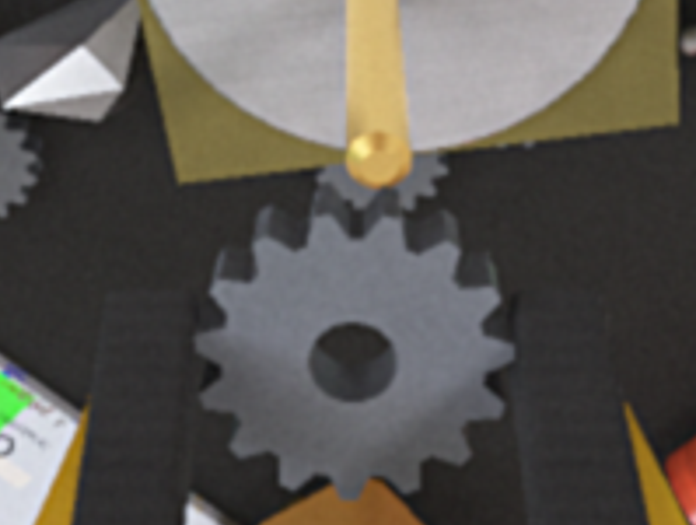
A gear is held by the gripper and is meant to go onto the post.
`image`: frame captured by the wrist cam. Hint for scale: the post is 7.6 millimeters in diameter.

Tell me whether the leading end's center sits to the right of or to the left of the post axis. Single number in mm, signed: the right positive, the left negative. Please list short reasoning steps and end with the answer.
Leading end at [353, 325], post at [379, 167]
Gap along the axis ≈ 37.6 mm
Pushed straight on, it lands at [351, 131]
Its miss has a component of 26.6 px to the left
Scale that way ≈ 8.78 px/mm
Offset = 26.6 / 8.78 = 3.0 mm
So: -3.0
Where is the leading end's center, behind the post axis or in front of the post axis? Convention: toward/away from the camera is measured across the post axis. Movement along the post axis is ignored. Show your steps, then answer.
Leading end at [353, 325], post at [379, 167]
Gap along the axis ≈ 37.6 mm
Pushed straight on, it lands at [351, 131]
Its miss has a component of 37.3 px toward the viewer
Scale that way ≈ 7.7 px/mm
Offset = 37.3 / 7.7 = 4.8 mm
So: In front
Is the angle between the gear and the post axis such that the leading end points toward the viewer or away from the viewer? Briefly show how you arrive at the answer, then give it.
Leading end at [353, 325]
10 mm back along its center line: [352, 376]
If it were straight, that would be at [354, 394]
The difference has a component of 16.8 px toward the viewer
At about 9.29 px/mm, that's 16.8 / 9.29 = 1.8 mm
Its back end leans asin(1.8 / 10) = 10° that way, so its leading end points away from the viewer
So: Away
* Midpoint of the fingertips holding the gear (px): [353, 318]
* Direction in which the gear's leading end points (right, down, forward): [0.03, -0.37, 0.93]
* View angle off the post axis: 30 degrees
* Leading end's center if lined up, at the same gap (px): [387, 367]
